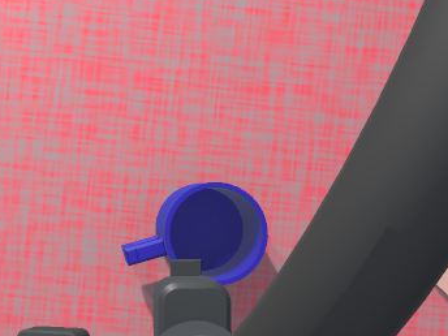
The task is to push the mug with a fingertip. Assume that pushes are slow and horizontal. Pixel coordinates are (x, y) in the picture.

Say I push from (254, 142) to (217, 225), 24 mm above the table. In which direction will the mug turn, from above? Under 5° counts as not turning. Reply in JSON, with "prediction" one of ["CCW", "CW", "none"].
{"prediction": "CW"}
